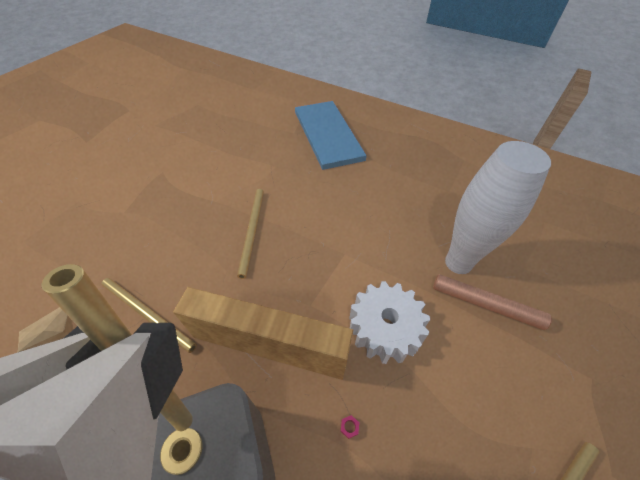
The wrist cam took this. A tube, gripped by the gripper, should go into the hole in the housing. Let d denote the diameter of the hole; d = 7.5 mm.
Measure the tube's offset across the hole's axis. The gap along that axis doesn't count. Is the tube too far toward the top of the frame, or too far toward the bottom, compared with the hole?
Too far toward the top
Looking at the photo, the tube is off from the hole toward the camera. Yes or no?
Yes
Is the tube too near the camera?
Yes
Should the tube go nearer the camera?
No
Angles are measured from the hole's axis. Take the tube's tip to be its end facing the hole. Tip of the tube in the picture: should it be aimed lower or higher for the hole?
higher
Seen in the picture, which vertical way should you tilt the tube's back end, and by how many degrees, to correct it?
Down, 7.4°
